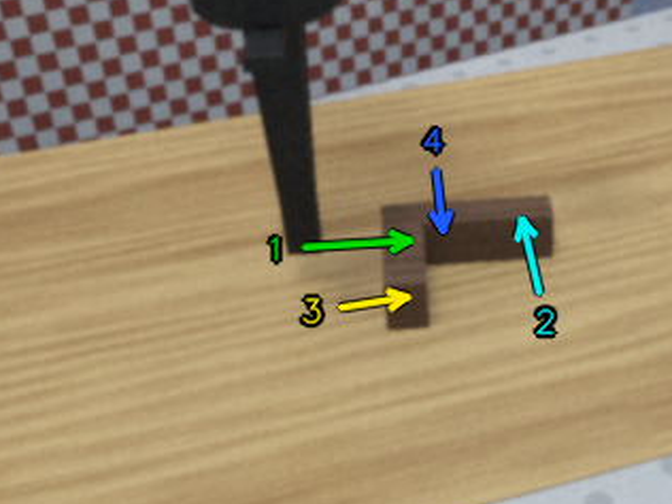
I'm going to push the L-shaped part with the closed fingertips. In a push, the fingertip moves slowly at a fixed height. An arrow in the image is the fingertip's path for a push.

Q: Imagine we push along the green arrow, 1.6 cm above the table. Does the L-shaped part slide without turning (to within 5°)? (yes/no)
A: yes
